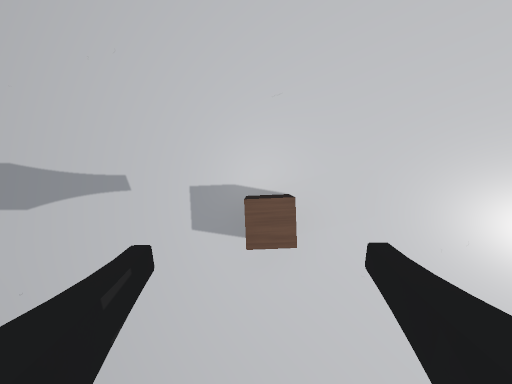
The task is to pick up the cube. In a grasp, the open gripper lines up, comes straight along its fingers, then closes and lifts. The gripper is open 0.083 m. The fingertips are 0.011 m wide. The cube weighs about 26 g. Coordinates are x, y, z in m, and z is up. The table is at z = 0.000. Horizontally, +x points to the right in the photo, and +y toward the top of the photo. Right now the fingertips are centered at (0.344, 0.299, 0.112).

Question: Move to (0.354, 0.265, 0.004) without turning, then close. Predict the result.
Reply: The fingers miss it, and close on air.
